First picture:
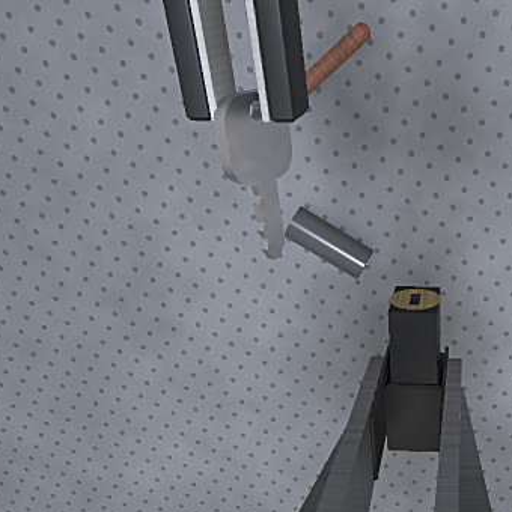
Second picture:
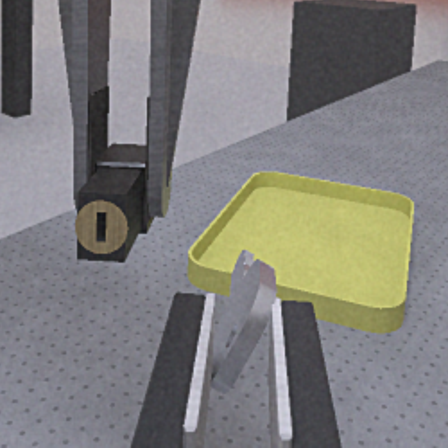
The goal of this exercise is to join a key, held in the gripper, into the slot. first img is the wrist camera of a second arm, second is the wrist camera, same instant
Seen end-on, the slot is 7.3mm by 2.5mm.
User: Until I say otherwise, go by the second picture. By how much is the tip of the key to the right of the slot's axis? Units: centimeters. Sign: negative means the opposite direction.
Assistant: 3.33

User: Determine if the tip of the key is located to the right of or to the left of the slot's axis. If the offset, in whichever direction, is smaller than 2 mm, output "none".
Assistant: right

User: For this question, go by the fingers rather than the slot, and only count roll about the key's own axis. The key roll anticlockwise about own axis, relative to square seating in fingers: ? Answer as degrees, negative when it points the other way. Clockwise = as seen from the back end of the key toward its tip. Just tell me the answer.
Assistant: -27

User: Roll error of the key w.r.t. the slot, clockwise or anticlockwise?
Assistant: clockwise

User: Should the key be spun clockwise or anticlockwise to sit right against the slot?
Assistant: anticlockwise

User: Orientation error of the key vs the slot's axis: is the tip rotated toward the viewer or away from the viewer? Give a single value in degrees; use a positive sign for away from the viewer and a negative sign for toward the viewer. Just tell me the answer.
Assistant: 2
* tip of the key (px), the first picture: (273, 257)
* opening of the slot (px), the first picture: (415, 299)
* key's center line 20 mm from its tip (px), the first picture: (261, 175)
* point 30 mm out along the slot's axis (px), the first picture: (413, 178)
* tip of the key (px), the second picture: (244, 257)
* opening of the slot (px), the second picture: (101, 227)
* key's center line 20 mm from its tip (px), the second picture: (242, 299)
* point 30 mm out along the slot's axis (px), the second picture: (60, 289)
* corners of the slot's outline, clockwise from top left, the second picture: (96, 212), (106, 212), (106, 242), (96, 241)
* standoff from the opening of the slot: 0.97 cm
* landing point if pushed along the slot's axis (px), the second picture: (245, 238)
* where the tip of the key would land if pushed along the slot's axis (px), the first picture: (278, 294)

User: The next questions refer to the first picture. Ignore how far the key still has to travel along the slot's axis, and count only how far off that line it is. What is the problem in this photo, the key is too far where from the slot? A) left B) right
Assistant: A

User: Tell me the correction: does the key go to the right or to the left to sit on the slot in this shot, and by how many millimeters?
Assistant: To the right, 33.8 millimeters

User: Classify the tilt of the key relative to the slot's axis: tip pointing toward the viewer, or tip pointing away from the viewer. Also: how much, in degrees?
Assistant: 2° away

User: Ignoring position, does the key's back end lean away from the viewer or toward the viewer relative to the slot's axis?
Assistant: toward
